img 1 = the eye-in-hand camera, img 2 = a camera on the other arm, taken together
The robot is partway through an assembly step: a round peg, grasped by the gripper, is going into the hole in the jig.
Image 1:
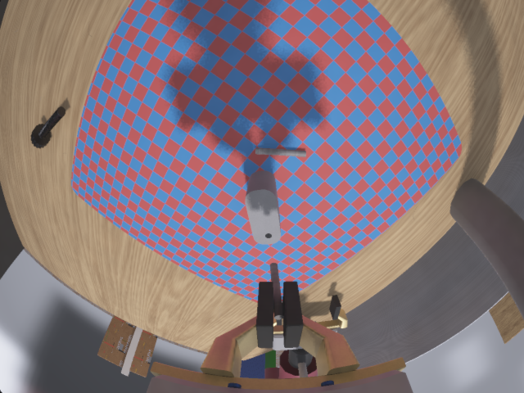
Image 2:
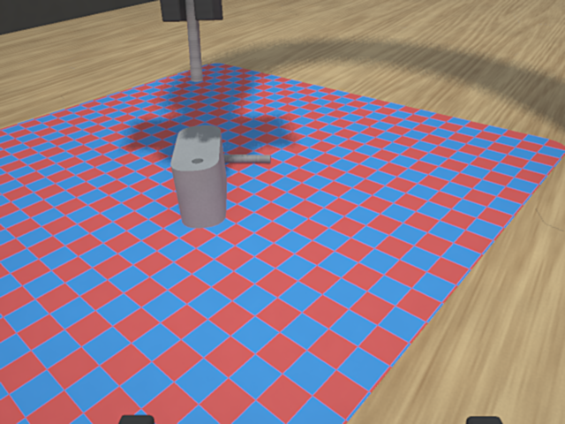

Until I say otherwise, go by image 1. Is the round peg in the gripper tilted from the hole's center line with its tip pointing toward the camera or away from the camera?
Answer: away
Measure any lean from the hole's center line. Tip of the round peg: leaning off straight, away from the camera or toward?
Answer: Away
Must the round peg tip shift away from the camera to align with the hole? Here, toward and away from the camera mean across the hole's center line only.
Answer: yes
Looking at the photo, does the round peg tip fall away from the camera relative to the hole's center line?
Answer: no
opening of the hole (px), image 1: x=268, y=235
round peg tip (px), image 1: x=273, y=265
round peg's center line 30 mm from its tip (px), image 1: x=277, y=302
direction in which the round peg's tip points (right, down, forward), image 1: [-0.05, -0.46, 0.89]
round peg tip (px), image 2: x=196, y=80
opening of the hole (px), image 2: x=197, y=160
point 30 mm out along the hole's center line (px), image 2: x=187, y=100
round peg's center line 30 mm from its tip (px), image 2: x=192, y=7
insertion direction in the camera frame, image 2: [0.04, 0.83, 0.55]
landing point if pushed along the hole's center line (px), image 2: x=207, y=154
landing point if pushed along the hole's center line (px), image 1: x=273, y=229
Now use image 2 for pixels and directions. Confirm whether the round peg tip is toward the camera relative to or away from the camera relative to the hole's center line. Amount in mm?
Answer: away, 6 mm
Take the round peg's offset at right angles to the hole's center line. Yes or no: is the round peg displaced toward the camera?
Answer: No
